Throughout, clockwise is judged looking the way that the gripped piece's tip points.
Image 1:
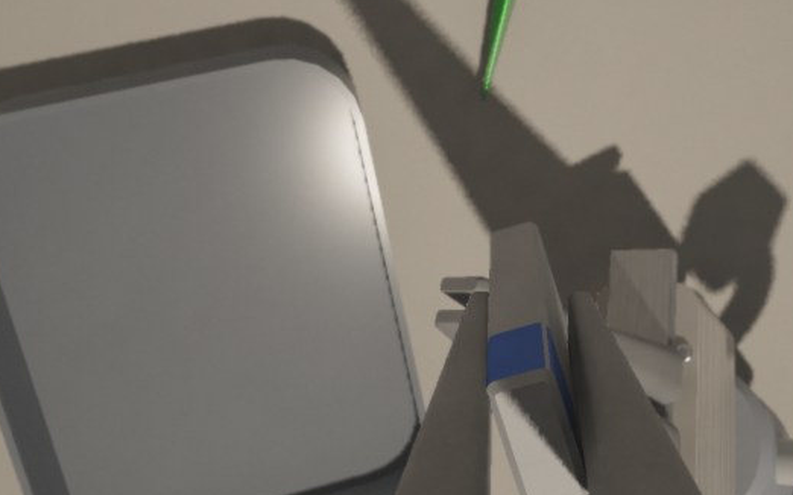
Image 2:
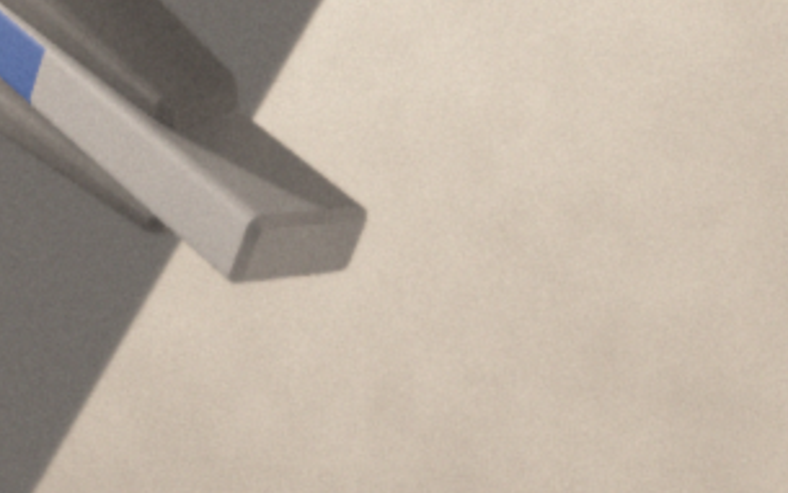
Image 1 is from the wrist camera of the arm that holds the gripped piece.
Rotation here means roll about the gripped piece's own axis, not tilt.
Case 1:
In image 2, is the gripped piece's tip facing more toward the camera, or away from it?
Toward
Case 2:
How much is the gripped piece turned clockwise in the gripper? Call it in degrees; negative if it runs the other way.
-17
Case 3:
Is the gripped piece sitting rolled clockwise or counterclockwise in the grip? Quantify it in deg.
17° counterclockwise
